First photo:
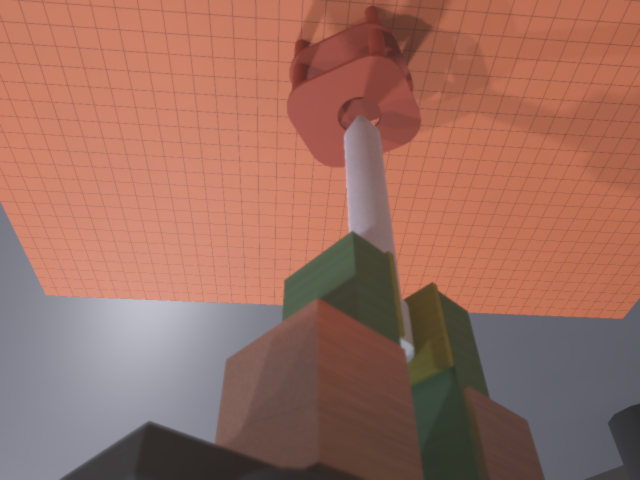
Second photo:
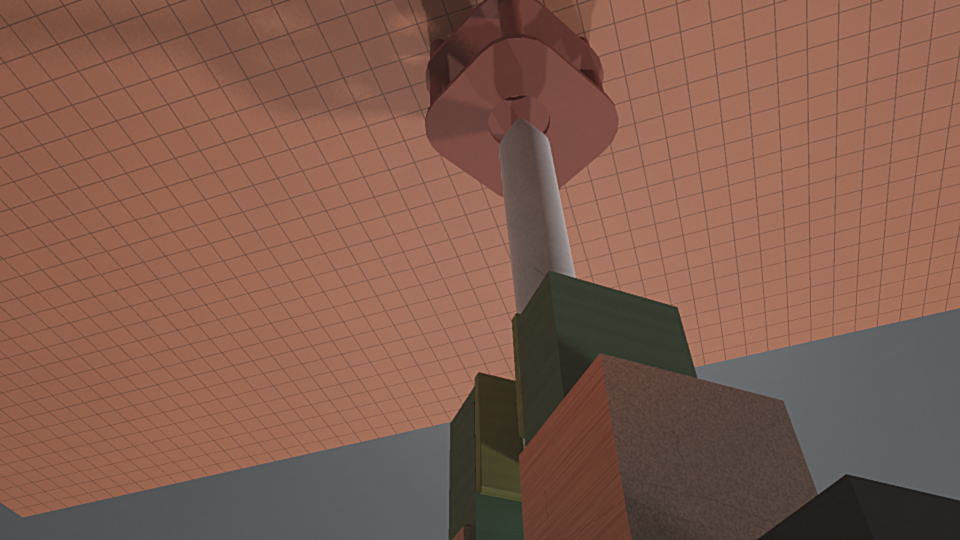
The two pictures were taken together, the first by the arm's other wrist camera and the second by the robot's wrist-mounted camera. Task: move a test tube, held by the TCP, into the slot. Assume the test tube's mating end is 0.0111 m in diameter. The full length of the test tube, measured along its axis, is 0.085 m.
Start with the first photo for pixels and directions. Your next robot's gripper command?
It's lined up and straight, so push it straight in.
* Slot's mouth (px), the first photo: [359, 116]
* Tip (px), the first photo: [360, 118]
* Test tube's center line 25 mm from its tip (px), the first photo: [365, 168]
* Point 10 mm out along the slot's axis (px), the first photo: [361, 134]
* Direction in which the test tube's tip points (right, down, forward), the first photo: [-0.01, -0.72, 0.70]
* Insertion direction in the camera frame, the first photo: [-0.01, -0.72, 0.70]
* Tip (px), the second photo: [520, 123]
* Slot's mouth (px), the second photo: [519, 122]
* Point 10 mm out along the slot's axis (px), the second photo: [523, 148]
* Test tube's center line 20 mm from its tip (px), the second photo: [528, 177]
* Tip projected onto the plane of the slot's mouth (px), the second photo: [519, 121]
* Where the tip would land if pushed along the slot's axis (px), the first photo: [360, 116]
